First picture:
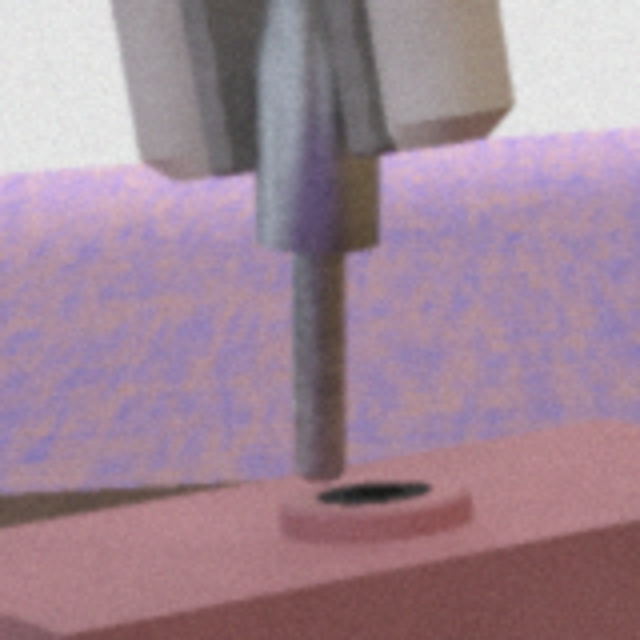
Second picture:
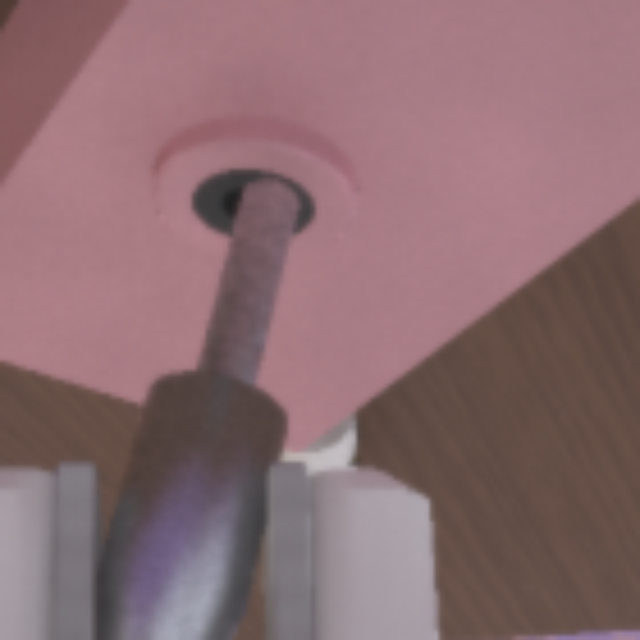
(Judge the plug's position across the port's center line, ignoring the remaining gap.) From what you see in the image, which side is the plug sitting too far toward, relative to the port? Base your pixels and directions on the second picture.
The right

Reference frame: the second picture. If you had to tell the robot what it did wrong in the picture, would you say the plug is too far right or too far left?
I'd say it's too far right.

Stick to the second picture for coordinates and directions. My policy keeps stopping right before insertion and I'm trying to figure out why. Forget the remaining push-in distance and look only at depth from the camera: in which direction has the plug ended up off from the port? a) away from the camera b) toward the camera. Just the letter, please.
b

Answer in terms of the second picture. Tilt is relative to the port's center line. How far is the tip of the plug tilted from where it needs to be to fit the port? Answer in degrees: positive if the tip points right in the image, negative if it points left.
+7°
